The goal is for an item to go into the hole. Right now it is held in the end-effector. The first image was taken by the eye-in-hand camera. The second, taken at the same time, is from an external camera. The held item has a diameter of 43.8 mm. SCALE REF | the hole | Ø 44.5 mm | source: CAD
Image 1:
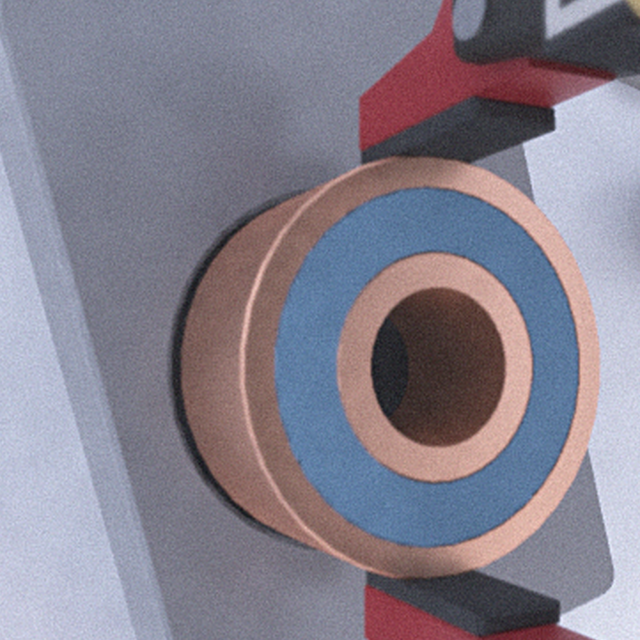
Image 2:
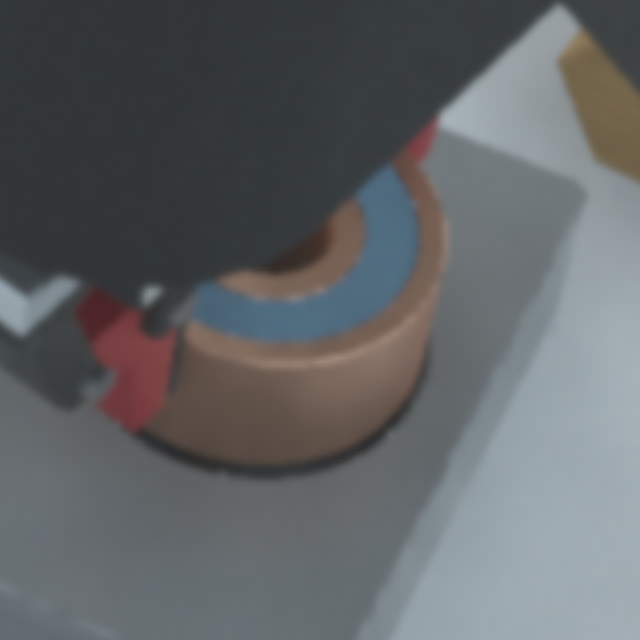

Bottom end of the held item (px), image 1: (351, 368)
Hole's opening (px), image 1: (345, 368)
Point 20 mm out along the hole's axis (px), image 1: (432, 366)
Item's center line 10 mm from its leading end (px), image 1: (392, 367)
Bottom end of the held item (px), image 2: (249, 322)
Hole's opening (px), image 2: (248, 331)
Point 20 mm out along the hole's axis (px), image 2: (266, 230)
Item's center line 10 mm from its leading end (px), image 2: (258, 272)
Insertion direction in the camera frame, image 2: [-0.04, 0.65, 0.76]
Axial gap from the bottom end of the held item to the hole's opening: 1.6 mm
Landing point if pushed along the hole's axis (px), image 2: (247, 330)
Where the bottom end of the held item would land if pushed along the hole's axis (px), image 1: (346, 368)
